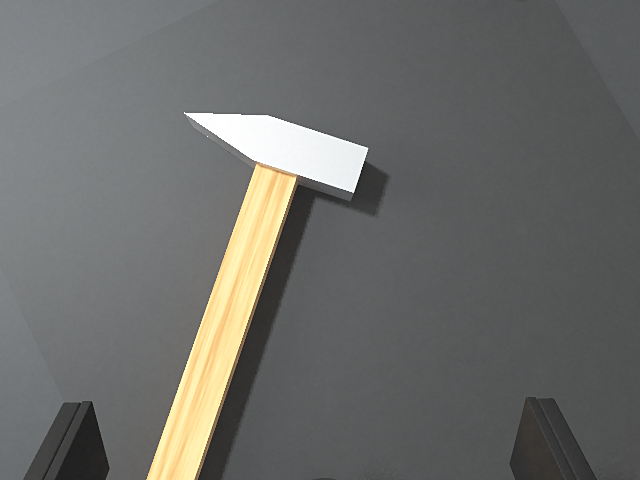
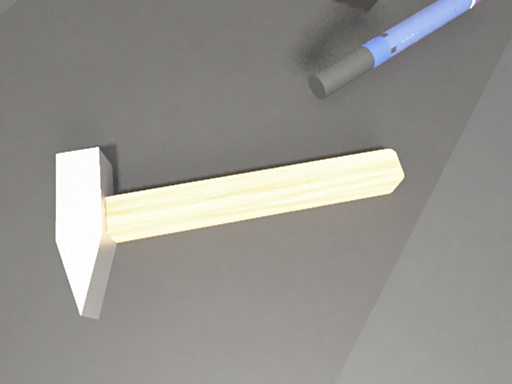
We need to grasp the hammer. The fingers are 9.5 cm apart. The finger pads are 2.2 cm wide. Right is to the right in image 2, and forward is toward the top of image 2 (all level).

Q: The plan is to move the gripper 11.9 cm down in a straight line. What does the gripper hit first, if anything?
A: The hammer
